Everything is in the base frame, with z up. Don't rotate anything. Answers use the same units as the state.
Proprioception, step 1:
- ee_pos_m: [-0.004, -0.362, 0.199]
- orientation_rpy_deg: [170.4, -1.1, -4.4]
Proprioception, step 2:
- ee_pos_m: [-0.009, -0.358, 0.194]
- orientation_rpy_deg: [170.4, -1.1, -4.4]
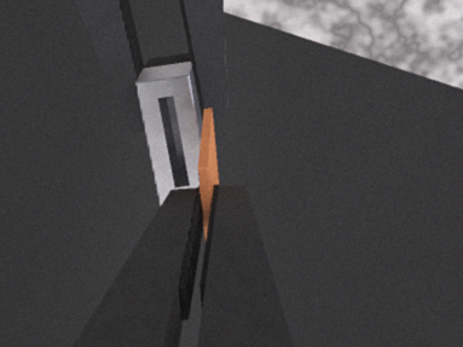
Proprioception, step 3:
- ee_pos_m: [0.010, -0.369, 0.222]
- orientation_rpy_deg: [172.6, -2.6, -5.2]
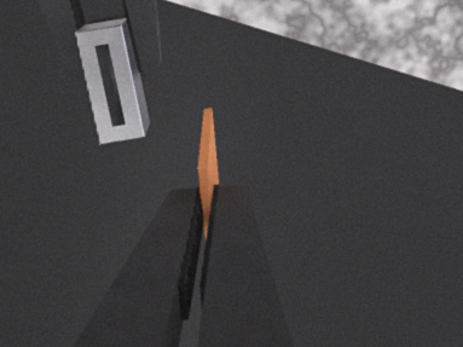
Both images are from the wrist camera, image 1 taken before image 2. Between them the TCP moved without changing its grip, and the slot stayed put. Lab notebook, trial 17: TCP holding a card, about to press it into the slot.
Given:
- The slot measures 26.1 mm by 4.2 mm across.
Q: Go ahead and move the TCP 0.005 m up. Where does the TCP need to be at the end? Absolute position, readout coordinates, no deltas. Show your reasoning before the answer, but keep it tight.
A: Now at [0.010, -0.369, 0.222]
Move by [0.000, 0.000, 0.005]
x: 0.010 + 0.000 = 0.010
y: -0.369 + 0.000 = -0.369
z: 0.222 + 0.005 = 0.227
Answer: [0.010, -0.369, 0.227]
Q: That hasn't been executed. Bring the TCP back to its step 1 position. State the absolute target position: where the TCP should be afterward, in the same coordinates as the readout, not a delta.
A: [-0.004, -0.362, 0.199]
